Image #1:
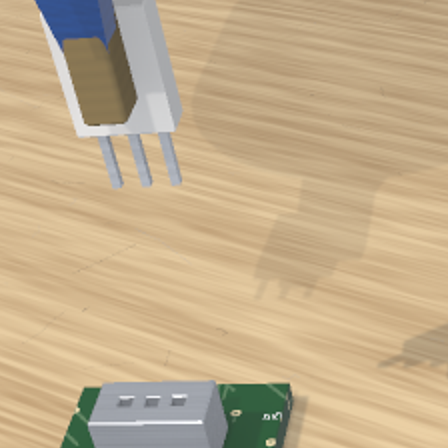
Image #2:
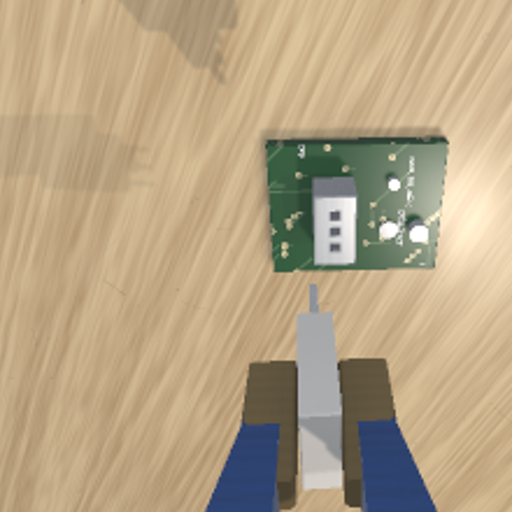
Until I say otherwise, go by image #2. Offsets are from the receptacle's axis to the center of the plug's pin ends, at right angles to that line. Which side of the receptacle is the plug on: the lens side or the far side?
the lens side
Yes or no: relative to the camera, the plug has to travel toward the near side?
No
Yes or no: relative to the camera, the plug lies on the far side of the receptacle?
No
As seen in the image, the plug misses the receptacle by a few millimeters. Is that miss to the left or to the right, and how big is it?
To the left, 6 mm
